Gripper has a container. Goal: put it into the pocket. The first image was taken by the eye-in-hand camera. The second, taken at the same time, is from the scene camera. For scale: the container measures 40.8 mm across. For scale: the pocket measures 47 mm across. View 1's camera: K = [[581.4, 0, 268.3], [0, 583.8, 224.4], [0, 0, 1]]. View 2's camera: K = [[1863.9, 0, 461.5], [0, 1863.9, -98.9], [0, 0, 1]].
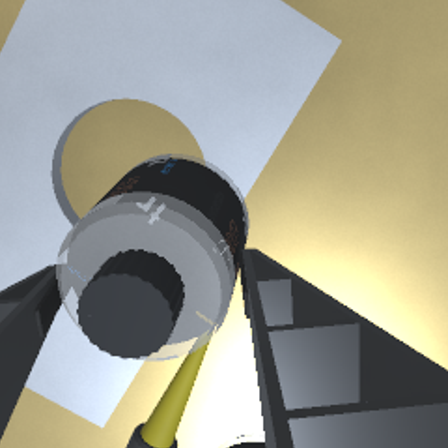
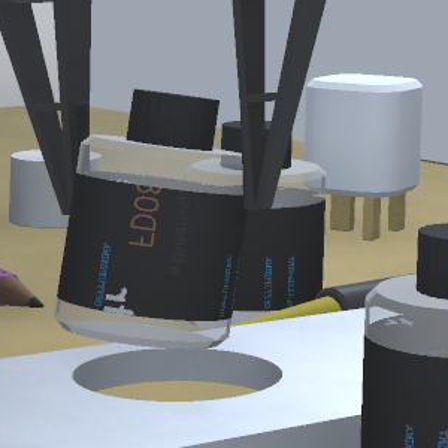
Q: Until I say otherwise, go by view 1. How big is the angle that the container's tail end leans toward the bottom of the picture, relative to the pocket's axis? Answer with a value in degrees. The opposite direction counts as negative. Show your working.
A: Leading end at (181, 218)
50 mm back along its center line: (133, 302)
If it were straight, that would be at (144, 273)
The difference has a component of 30.5 px toward the bottom of the picture
At about 4.4 px/mm, that's 30.5 / 4.4 = 6.9 mm
Its tail end leans asin(6.9 / 50) = 8° that way, so its leading end points toward the top of the picture
So: +8
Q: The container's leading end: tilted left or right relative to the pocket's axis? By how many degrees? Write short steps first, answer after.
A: Leading end at (181, 218)
50 mm back along its center line: (133, 302)
If it were straight, that would be at (144, 273)
The difference has a component of 13.4 px left
At about 4.63 px/mm, that's 13.4 / 4.63 = 2.9 mm
Its tail end leans asin(2.9 / 50) = 3° that way, so its leading end points right
So: 3° right
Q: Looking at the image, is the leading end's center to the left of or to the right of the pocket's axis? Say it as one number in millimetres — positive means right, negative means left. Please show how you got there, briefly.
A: Leading end at (181, 218), pocket at (129, 178)
Gap along the axis ≈ 4.7 mm
Pushed straight in, it lands at (183, 215)
Its miss has a component of 52.5 px right
Scale that way ≈ 3.29 px/mm
Offset = 52.5 / 3.29 = 16.0 mm
So: +16.0
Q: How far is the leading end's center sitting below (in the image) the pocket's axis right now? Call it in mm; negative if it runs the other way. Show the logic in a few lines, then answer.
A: Leading end at (181, 218), pocket at (129, 178)
Gap along the axis ≈ 4.7 mm
Pushed straight in, it lands at (183, 215)
Its miss has a component of 36.5 px toward the bottom of the picture
Scale that way ≈ 3.26 px/mm
Offset = 36.5 / 3.26 = 11.2 mm
So: +11.2
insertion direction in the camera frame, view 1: [0.01, -0.24, 0.97]
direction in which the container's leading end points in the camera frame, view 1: [0.07, -0.37, 0.93]
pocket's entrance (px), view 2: (178, 373)
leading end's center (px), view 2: (140, 334)
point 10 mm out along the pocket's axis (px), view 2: (179, 329)
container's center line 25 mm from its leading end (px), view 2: (157, 227)
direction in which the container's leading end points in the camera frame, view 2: [-0.13, 0.99, -0.11]
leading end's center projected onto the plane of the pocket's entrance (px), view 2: (140, 354)
